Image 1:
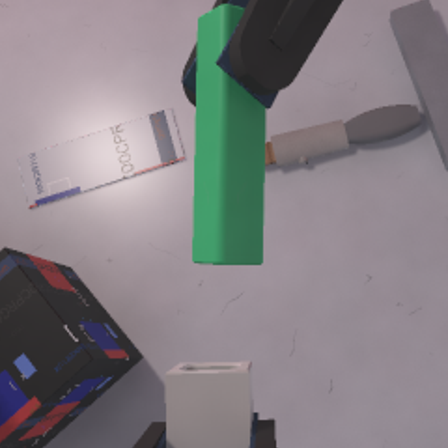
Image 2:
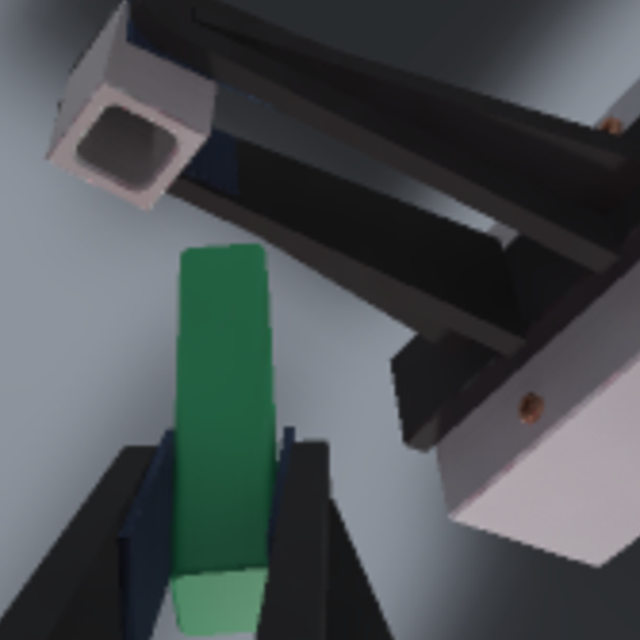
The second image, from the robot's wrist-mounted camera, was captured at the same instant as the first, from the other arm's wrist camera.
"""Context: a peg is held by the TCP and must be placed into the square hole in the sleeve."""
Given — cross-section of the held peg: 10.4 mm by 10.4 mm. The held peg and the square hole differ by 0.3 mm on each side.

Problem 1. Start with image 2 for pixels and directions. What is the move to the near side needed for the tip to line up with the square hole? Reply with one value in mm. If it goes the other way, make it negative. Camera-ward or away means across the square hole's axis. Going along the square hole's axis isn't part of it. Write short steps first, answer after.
Image 2: tip at (225, 275), square hole at (125, 148)
Image 1: tip at (227, 264), square hole at (211, 366)
Let g be the gap along the axis, d the offset away from image 2's camera, and s the offset to the right in image 2
s ≈ 15.1 mm
In image 2 it looks 12.6 mm out along the axis: 0.62 g + 0.78 d - 0.05 s = 12.6
In image 1 it looks 18.5 mm out along the axis: 0.99 g - 0.03 d - 0.1 s = 18.5
Solving: g = 20.2 mm, d = 1.0 mm
Final answer: +1.0
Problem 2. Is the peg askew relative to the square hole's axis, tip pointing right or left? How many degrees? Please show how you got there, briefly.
Tip at (225, 275)
30 mm back along its center line: (227, 469)
If it were straight, that would be at (202, 471)
The difference has a component of 24.0 px right
At about 9.61 px/mm, that's 24.0 / 9.61 = 2.5 mm
Its tail end leans asin(2.5 / 30) = 5° that way, so its tip points left
Final answer: 5° left
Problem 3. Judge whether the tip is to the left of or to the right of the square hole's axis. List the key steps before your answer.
Tip at (225, 275), square hole at (125, 148)
Gap along the axis ≈ 20.2 mm
Pushed straight in, it lands at (236, 173)
Its miss has a component of 113.5 px right
Scale that way ≈ 7.5 px/mm
Offset = 113.5 / 7.5 = 15.1 mm
Final answer: Right
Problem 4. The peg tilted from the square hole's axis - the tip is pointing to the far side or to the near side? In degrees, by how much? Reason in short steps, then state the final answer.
Tip at (225, 275)
30 mm back along its center line: (227, 469)
If it were straight, that would be at (202, 471)
The difference has a component of 4.4 px to the near side
At about 6.33 px/mm, that's 4.4 / 6.33 = 0.7 mm
Its tail end leans asin(0.7 / 30) = 1° that way, so its tip points to the far side
Final answer: 1° to the far side
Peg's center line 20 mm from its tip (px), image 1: (229, 156)
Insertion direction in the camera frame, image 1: [0.03, 1.00, -0.07]
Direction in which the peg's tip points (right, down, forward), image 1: [-0.02, 1.00, 0.00]
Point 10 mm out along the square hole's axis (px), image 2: (114, 196)
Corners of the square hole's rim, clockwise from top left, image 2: (110, 102), (182, 140), (141, 192), (70, 156)
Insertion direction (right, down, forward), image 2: [0.01, -0.57, 0.82]
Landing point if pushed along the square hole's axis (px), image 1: (230, 374)
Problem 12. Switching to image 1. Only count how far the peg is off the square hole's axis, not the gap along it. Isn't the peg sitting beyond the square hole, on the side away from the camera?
No
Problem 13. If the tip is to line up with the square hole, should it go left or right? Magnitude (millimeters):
3.6 mm left
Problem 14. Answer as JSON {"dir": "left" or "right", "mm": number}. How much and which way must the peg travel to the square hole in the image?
{"dir": "left", "mm": 3.6}
